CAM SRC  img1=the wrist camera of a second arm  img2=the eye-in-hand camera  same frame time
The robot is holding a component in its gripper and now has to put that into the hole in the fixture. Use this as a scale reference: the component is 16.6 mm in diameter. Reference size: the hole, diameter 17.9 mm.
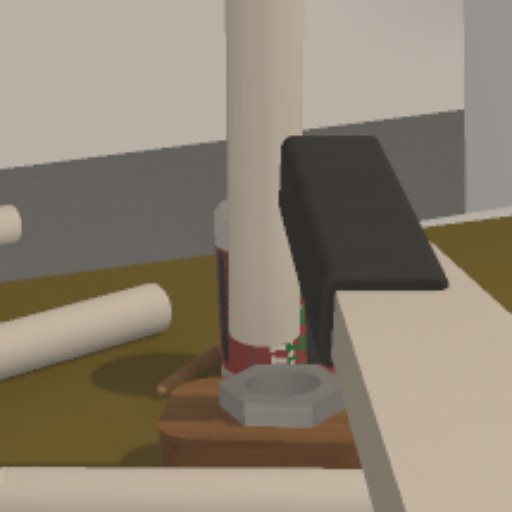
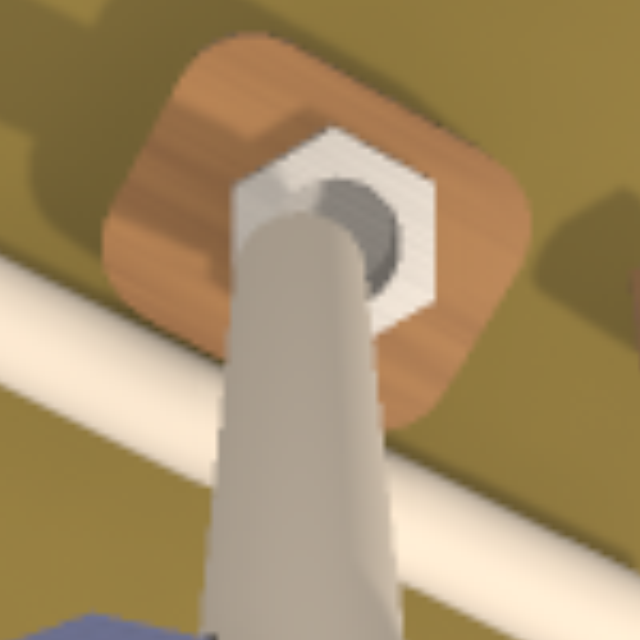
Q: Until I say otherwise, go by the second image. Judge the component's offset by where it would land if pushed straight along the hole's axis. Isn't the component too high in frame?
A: No
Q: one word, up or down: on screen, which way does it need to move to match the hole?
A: up
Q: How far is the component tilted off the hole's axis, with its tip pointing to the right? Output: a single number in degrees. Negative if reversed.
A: 1.2
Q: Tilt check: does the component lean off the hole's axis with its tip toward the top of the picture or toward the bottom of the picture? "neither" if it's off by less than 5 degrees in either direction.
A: Up
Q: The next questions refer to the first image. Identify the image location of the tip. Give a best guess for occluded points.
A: [264, 330]
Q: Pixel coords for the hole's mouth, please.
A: [282, 383]
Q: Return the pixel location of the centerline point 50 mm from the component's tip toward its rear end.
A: [264, 126]
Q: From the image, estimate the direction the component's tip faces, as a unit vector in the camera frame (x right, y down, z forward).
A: [0.04, 0.93, 0.36]
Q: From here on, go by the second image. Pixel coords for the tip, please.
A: [299, 276]
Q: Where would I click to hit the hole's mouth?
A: [333, 245]
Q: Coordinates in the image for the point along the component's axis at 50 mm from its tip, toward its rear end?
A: [300, 420]
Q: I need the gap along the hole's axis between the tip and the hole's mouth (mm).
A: 14.4 mm
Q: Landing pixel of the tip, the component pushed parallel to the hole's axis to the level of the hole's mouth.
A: [296, 260]
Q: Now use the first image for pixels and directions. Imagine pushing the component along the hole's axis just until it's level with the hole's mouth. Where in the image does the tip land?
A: [267, 389]
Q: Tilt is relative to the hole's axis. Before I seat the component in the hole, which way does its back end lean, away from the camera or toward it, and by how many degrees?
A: Toward the camera, by 8.6 degrees.
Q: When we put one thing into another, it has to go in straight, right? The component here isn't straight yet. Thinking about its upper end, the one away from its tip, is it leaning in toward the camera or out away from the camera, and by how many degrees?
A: In toward the camera, 8.6 degrees.
